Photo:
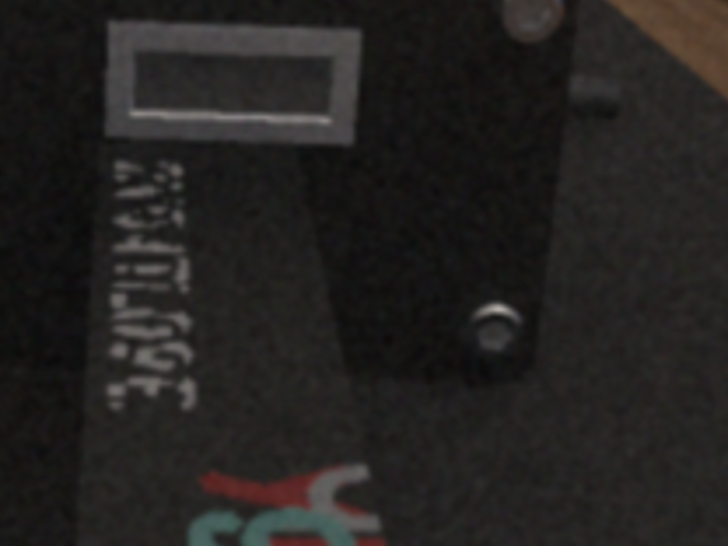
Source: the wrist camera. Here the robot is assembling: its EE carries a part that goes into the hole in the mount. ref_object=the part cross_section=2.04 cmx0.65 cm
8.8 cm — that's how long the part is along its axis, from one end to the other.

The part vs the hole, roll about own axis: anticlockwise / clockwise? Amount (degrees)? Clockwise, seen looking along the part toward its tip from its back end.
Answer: anticlockwise, 2°
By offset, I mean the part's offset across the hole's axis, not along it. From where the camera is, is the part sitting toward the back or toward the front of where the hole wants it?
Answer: back
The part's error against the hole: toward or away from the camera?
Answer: Away
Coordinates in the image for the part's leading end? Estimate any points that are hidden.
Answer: (196, 169)
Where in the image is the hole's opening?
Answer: (232, 86)
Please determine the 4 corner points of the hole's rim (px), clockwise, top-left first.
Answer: (135, 52), (332, 59), (327, 119), (132, 112)
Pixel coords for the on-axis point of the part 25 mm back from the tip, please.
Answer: (205, 281)
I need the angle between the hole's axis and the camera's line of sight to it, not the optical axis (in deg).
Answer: 21°
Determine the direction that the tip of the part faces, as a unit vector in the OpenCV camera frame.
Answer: [-0.02, -0.31, 0.95]
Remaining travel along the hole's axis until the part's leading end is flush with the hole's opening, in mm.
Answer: 2.8 mm
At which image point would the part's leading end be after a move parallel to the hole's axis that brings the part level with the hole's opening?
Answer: (195, 158)
